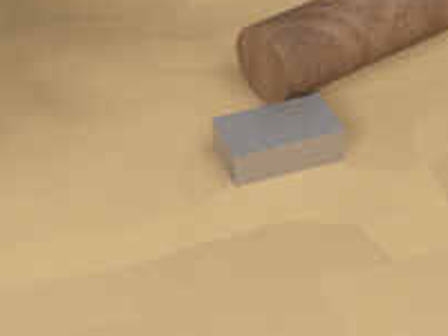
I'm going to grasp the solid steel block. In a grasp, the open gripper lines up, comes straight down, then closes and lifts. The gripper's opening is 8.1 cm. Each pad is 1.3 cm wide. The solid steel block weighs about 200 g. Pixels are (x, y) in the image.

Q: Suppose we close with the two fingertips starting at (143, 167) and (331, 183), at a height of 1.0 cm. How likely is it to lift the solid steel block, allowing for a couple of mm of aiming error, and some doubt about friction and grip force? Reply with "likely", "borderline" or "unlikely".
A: unlikely
